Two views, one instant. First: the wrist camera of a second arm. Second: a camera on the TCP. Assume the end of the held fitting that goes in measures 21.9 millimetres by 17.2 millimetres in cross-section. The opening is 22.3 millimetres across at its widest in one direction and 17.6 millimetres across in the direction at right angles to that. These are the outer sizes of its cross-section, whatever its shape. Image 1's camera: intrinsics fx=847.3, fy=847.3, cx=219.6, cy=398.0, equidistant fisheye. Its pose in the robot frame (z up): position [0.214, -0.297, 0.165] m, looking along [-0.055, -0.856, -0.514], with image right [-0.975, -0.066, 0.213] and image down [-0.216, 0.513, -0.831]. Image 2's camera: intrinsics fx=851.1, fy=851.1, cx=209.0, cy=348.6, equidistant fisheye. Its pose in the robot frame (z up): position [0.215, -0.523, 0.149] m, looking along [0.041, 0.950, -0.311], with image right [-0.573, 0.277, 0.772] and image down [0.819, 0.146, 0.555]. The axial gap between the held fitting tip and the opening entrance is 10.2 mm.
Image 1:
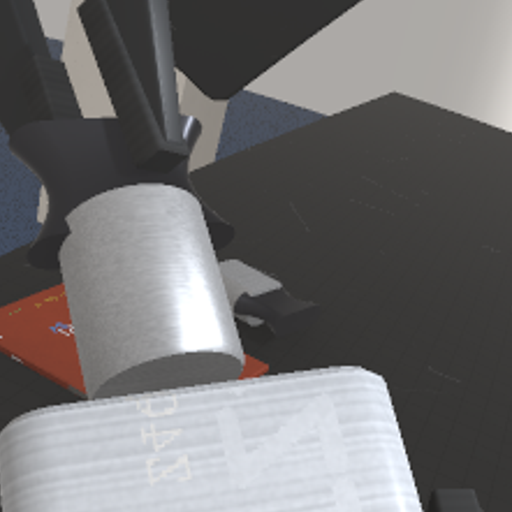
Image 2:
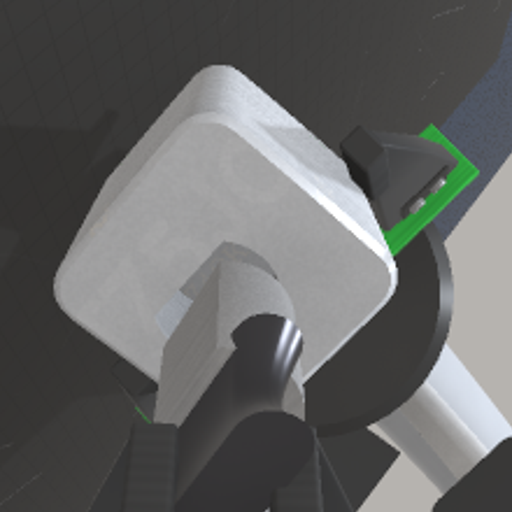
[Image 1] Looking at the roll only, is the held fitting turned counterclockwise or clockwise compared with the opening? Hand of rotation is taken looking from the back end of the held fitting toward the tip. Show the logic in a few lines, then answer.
Across its tip, its midline runs from [93, 396] to [239, 376]
Matched to the opening, that would run from [92, 401] to [242, 371]
So it's rolled about 10° counterclockwise
So: Counterclockwise
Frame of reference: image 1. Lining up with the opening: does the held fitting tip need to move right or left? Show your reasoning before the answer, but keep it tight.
Tip at [168, 385], opening at [163, 459]
Gap along the axis ≈ 10.2 mm
Pushed straight in, it lands at [181, 456]
Its miss has a component of 18.1 px right
Scale that way ≈ 7.7 px/mm
Offset = 18.1 / 7.7 = 2.4 mm
So: Left
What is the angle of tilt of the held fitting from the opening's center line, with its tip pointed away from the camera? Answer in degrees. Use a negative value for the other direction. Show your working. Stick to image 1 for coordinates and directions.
Tip at [168, 385]
30 mm back along its center line: [123, 203]
If it were straight, that would be at [136, 209]
The difference has a component of 9.0 px closer to the camera
At about 3.99 px/mm, that's 9.0 / 3.99 = 2.3 mm
Its back end leans asin(2.3 / 30) = 4° that way, so its tip points farther from the camera
So: 4
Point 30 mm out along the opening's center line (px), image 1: [130, 267]
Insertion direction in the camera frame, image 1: [0.19, 0.90, -0.40]
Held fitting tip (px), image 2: [225, 319]
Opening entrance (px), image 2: [217, 302]
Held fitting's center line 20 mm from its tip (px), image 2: [223, 392]
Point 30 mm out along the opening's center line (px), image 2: [210, 390]
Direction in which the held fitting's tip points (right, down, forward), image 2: [0.03, -0.54, 0.84]
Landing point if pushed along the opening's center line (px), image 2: [226, 293]
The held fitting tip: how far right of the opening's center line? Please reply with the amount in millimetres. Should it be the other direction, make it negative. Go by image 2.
1.5
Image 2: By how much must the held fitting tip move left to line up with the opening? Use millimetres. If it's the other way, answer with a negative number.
1.5
